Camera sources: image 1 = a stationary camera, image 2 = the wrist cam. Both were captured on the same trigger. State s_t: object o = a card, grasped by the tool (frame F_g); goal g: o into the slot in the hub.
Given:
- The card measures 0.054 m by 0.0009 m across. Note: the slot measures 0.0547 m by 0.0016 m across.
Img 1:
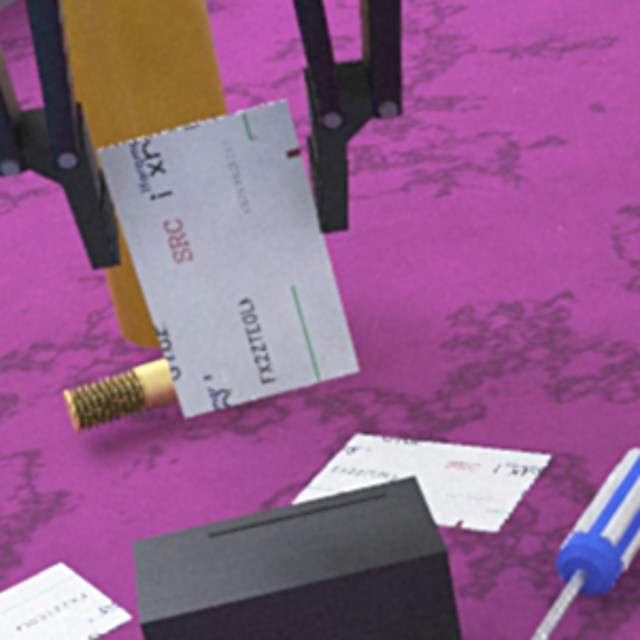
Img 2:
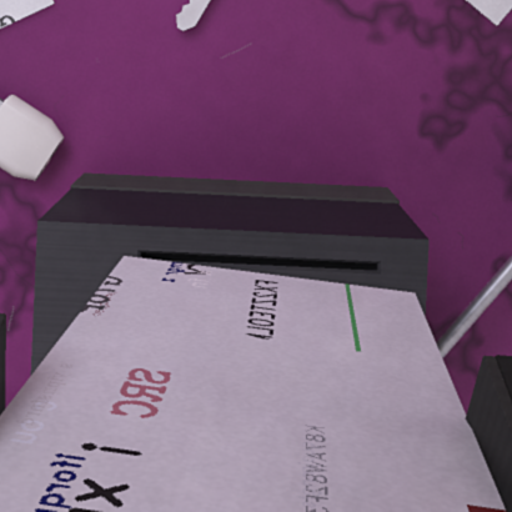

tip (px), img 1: (272, 394)
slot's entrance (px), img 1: (297, 514)
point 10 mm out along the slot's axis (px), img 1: (291, 486)
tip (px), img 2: (267, 276)
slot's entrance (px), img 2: (258, 262)
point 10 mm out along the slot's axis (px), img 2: (259, 275)
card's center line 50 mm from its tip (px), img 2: (250, 393)
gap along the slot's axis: 37.9 mm
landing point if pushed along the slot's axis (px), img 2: (262, 226)
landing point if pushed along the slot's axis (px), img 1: (295, 501)

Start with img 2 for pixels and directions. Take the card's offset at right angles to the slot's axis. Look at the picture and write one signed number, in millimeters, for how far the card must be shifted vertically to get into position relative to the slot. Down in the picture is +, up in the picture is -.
+8.1 mm

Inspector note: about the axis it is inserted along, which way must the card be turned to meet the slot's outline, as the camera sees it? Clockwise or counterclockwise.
counterclockwise

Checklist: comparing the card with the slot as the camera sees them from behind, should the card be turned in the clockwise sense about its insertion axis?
No

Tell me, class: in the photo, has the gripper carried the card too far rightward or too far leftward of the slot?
It has carried it too far rightward.

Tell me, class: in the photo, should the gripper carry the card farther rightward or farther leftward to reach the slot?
It should carry it farther leftward.

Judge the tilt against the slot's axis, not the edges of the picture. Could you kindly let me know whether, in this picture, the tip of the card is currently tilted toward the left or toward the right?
The tip is tilted toward the right.

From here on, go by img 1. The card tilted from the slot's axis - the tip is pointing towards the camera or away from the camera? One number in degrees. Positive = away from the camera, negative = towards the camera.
0

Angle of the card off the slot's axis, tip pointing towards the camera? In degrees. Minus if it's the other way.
0
